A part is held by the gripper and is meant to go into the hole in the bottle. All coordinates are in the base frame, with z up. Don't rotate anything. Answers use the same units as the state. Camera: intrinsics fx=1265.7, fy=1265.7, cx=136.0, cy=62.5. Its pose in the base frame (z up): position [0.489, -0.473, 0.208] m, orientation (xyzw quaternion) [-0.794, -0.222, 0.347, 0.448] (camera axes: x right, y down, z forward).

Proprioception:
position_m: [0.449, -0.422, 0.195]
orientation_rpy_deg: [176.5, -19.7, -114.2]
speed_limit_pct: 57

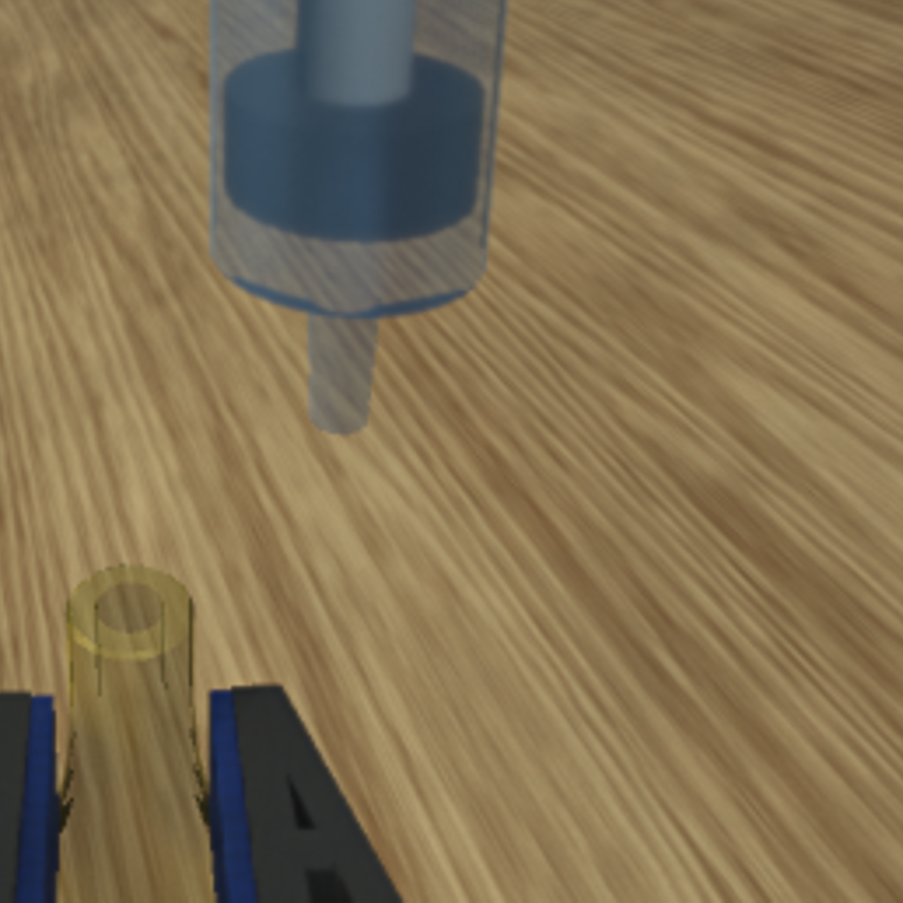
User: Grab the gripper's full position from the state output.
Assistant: [0.449, -0.422, 0.195]
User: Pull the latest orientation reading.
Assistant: [176.5, -19.7, -114.2]
